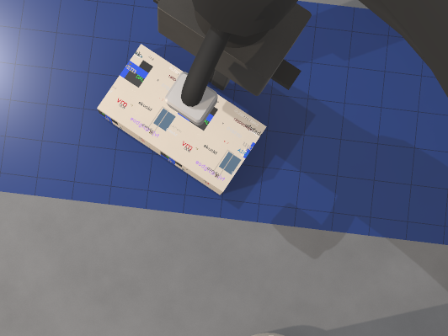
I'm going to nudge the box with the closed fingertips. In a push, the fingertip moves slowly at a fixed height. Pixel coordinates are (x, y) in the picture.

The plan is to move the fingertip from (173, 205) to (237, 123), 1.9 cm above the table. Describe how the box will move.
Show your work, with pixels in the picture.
In the picture, it goes mostly up.
The center of mass is at (181, 120).
The push's line passes right of the center of mass.
Pushing up, right of the center of mass, turns it counterclockwise.
Answer: It slides, and turns counterclockwise by about 45° (seen from above).
